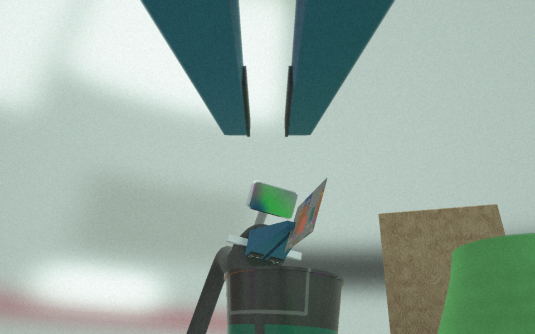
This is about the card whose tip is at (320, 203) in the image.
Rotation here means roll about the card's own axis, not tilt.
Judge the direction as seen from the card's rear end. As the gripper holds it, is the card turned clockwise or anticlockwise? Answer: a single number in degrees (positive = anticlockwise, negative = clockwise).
8
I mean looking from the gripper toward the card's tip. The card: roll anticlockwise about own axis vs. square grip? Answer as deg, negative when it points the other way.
8
